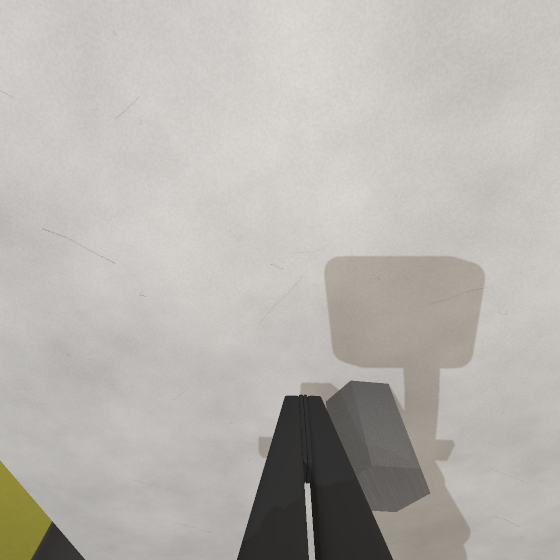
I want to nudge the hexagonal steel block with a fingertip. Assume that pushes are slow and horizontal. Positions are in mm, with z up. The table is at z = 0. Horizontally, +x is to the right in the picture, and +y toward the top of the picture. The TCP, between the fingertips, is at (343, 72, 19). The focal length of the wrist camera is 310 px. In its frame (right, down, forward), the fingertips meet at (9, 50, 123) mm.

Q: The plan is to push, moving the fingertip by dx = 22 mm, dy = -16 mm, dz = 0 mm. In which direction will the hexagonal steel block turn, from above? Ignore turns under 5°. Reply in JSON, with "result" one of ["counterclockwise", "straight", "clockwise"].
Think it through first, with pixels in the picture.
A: The push goes from (302, 405) to (353, 431).
In the picture, it goes mostly right.
The center of mass is at (371, 442).
The push's line passes through the center of mass.
Pushing right, through the center of mass, slides it with almost no turn.
Answer: {"result": "straight"}

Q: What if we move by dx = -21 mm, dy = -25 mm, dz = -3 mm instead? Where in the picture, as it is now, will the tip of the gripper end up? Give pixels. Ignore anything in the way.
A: (252, 438)

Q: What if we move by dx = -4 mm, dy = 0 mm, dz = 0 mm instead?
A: (291, 405)
